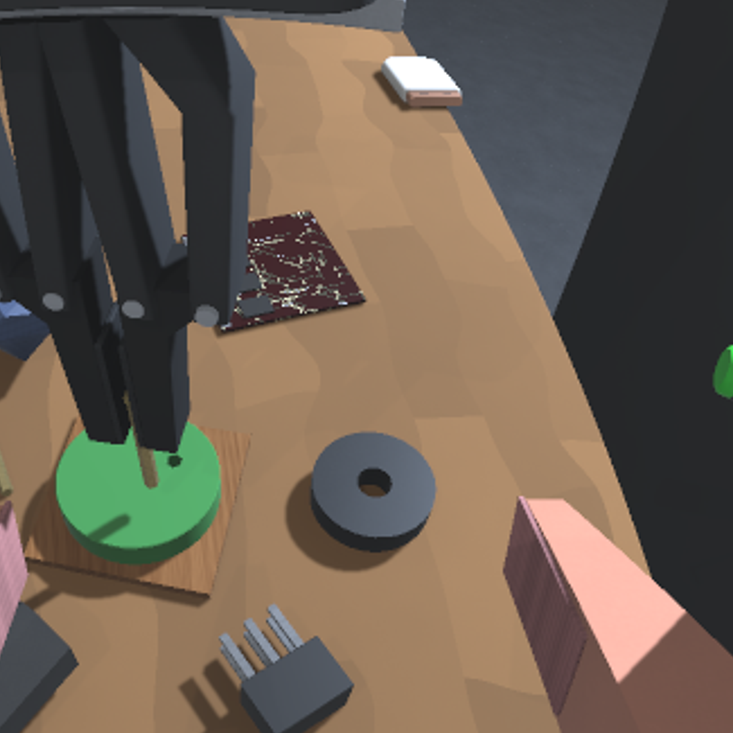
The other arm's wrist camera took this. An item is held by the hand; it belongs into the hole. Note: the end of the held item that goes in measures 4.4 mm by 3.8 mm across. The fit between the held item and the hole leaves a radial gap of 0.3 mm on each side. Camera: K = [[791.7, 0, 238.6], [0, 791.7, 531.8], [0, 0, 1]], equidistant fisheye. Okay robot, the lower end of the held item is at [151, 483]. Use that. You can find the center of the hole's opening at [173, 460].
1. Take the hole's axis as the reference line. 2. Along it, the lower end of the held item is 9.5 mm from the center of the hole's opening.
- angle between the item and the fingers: 0.0 degrees
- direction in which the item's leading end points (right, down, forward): [0.02, 0.50, 0.87]
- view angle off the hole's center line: 35.2 degrees
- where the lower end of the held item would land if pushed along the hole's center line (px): [154, 500]
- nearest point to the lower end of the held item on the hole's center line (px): [171, 442]
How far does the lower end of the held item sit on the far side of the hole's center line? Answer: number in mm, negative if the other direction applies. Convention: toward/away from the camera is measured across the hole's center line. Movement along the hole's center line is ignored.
-13.5
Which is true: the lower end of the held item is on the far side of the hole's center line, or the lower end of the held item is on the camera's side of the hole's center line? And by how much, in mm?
13.5 mm to the camera's side
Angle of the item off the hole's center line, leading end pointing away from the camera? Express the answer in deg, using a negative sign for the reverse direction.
-0.5
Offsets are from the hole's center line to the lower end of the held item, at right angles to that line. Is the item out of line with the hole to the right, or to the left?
left
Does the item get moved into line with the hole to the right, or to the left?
right
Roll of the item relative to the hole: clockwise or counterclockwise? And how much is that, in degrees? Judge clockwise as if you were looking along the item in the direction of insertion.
Hard to tell from this view: somewhere between 6.0 degrees clockwise and 40.0 degrees counterclockwise. A closer look or another angle would help.
